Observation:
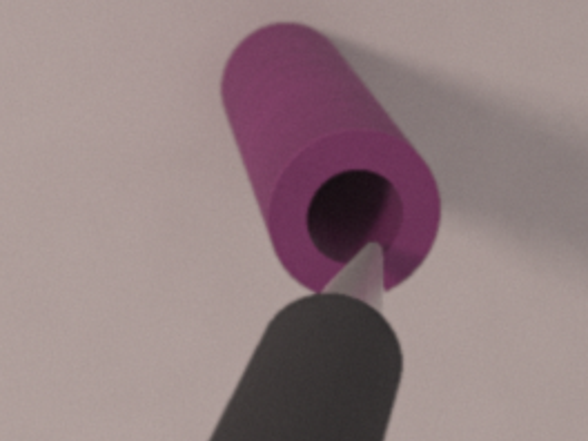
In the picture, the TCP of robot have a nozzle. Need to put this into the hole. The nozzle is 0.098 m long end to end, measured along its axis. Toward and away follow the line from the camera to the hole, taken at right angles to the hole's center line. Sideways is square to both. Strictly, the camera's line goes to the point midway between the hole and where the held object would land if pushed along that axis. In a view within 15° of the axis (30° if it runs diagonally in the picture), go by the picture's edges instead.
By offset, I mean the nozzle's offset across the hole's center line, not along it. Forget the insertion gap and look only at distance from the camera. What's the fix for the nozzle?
Move it toward the camera.
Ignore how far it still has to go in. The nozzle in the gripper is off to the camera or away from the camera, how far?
Away from the camera, 4 mm.
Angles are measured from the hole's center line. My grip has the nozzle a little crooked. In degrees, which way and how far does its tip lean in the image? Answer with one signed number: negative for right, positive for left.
-15°
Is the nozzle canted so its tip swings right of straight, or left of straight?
Right
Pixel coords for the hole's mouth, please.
(354, 217)
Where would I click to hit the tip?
(373, 251)
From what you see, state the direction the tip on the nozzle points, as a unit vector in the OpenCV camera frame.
[0.23, -0.46, 0.85]
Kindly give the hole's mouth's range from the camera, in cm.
17.3 cm
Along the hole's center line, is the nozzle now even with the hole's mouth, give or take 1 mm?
yes
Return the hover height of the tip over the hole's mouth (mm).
0 mm
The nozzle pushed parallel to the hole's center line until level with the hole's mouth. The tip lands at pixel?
(372, 250)
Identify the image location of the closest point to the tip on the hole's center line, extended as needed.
(355, 218)
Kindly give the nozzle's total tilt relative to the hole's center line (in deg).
16°
